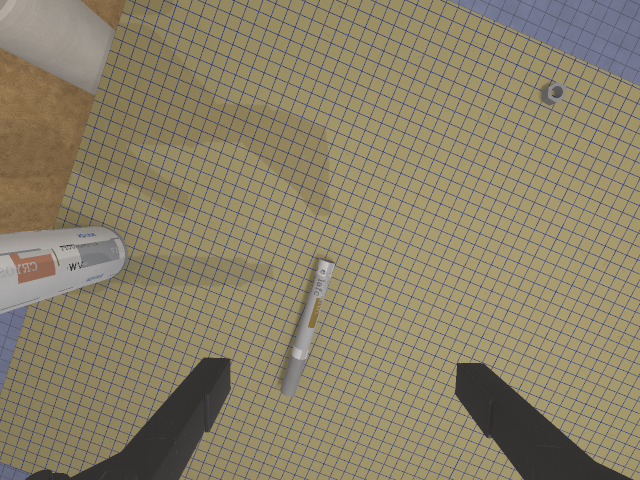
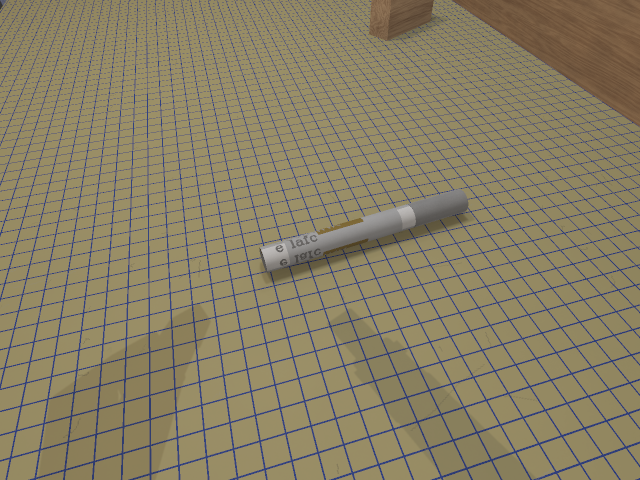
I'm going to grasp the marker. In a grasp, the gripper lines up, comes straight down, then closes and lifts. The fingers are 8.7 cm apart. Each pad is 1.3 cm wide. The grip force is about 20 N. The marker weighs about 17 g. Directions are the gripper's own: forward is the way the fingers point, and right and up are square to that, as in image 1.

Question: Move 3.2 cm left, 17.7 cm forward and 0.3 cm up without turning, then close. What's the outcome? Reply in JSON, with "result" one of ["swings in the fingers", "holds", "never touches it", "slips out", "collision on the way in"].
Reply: {"result": "holds"}

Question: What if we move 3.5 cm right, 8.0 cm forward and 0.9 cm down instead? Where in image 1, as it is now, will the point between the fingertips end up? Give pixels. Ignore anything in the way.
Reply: (387, 322)

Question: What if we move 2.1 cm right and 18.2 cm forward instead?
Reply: (350, 274)

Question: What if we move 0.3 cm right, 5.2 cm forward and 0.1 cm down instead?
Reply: (342, 325)

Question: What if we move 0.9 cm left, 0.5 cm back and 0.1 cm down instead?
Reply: (320, 387)

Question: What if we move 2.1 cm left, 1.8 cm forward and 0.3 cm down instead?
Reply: (293, 358)

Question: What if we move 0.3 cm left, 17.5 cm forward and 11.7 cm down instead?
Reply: (324, 389)

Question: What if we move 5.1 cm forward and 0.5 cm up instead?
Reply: (336, 317)

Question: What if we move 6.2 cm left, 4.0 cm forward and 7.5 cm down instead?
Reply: (221, 462)
